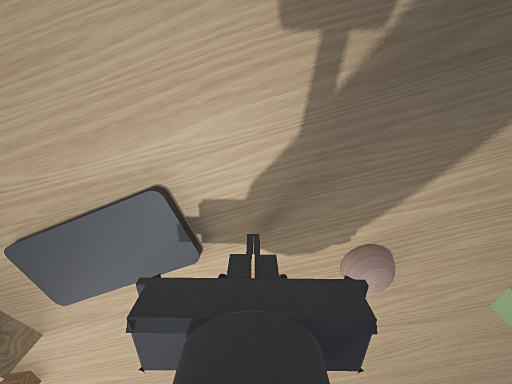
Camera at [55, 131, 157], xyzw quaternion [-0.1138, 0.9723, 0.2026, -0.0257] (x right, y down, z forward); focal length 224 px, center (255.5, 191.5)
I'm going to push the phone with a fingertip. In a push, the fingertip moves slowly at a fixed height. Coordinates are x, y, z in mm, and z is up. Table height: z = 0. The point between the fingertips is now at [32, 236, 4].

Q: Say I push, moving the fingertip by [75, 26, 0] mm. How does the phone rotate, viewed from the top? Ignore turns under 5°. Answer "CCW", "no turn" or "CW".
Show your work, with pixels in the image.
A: The push goes from [253, 238] to [158, 246].
In the image, it goes mostly left.
The center of mass is at [105, 252].
The push's line passes through the center of mass.
Pushing left, through the center of mass, slides it with almost no turn.
Answer: no turn
